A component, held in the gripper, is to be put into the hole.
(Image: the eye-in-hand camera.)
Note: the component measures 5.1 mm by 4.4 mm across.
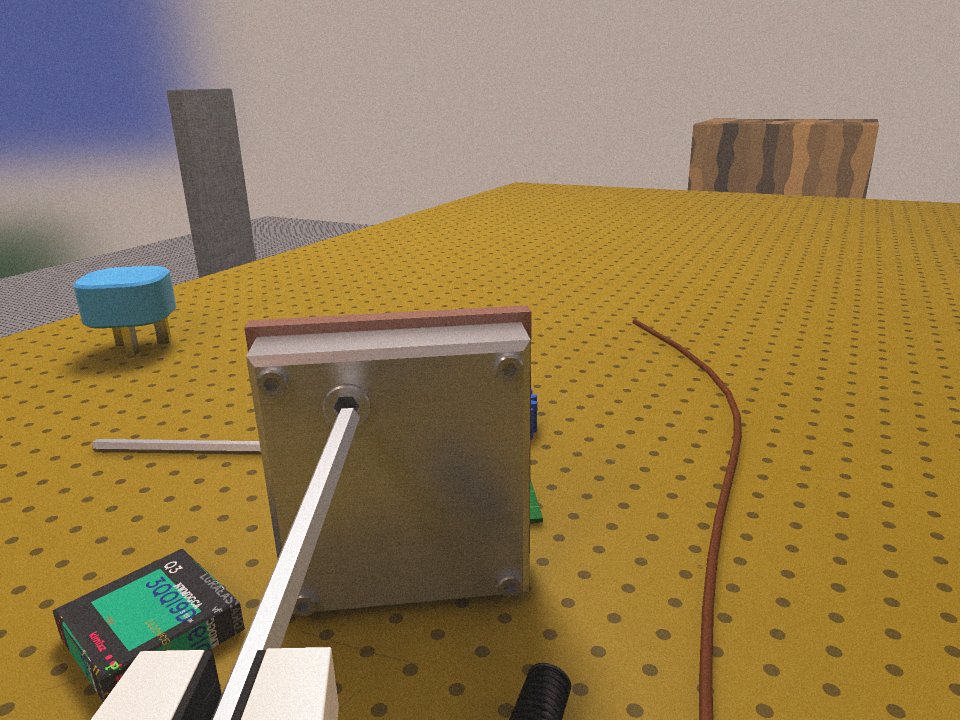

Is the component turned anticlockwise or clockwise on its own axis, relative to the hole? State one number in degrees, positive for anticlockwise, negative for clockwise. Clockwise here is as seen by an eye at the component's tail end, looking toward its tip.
0

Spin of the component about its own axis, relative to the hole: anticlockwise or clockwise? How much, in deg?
0°

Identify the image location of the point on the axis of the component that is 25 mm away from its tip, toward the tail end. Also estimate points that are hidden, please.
(325, 476)

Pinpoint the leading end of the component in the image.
(348, 416)

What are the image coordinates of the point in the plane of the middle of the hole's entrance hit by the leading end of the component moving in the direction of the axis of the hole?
(350, 405)

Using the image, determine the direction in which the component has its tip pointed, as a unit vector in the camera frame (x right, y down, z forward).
[-0.01, -0.36, 0.93]

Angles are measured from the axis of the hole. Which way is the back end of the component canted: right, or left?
It's canted left.

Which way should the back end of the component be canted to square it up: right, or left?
It should be canted right.

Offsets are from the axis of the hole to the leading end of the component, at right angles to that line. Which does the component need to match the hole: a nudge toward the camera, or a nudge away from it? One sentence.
It needs a nudge away from the camera.

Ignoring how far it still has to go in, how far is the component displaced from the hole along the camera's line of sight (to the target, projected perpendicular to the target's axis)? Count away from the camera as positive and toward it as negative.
-0.7 mm

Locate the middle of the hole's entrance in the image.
(346, 407)

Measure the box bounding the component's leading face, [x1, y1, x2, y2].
[337, 407, 359, 425]
